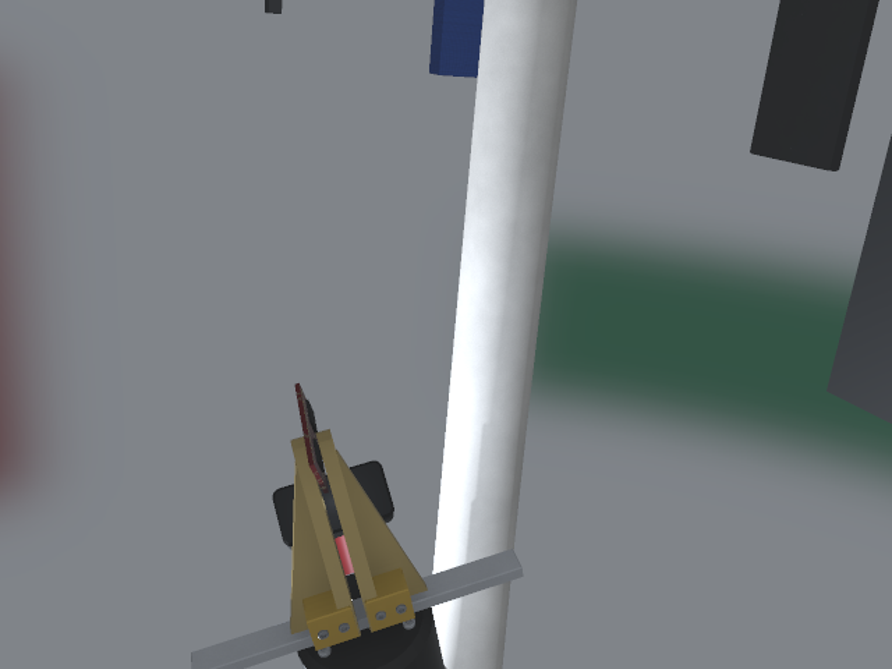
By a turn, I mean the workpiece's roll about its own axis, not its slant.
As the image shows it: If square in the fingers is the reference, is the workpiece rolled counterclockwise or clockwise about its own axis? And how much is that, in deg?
4 deg clockwise
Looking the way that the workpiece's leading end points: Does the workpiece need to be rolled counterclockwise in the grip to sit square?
No
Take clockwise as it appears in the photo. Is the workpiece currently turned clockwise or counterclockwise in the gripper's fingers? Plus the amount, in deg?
4 deg clockwise
